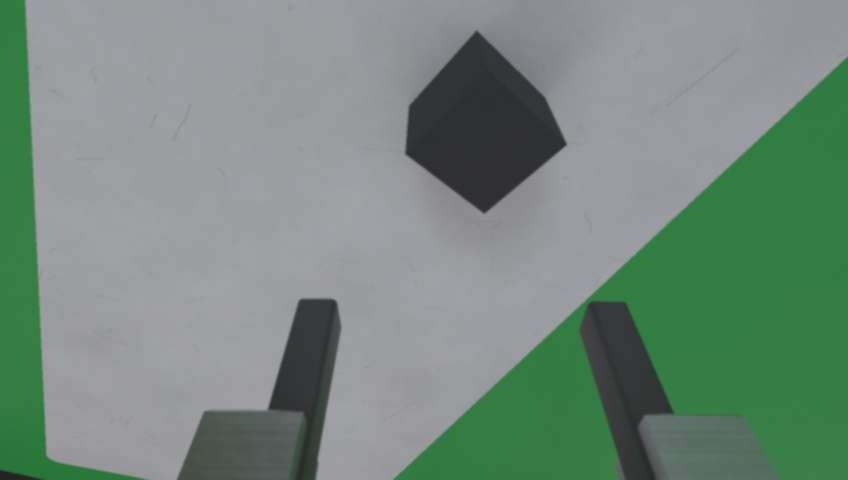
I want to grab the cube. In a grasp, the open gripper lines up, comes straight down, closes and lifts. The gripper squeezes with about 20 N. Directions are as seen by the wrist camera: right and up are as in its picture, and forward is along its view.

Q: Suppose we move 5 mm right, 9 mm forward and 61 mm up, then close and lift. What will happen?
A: It's held firmly, and lifts cleanly.

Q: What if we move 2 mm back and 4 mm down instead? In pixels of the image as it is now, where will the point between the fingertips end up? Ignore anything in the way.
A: (461, 331)

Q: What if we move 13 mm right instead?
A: (505, 315)

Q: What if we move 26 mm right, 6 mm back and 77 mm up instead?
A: (556, 40)
